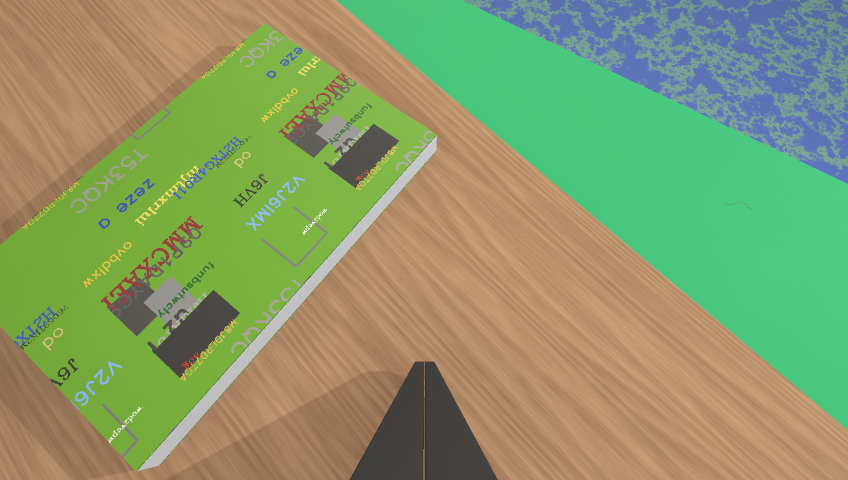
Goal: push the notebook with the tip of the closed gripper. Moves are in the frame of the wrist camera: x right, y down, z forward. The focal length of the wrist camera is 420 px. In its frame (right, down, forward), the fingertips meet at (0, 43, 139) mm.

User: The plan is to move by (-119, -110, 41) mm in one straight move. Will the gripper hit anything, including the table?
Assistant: Yes

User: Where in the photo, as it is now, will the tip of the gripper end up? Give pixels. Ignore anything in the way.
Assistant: (147, 85)

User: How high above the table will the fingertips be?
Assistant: 5 mm

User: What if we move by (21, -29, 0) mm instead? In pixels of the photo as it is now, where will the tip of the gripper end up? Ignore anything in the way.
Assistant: (488, 284)

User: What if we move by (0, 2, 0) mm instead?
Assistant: (424, 378)
